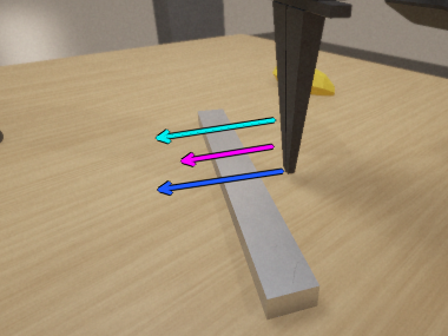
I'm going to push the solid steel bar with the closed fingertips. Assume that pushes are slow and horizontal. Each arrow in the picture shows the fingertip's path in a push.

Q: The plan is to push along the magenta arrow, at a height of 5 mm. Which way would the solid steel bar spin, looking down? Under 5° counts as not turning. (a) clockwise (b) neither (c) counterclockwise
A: c
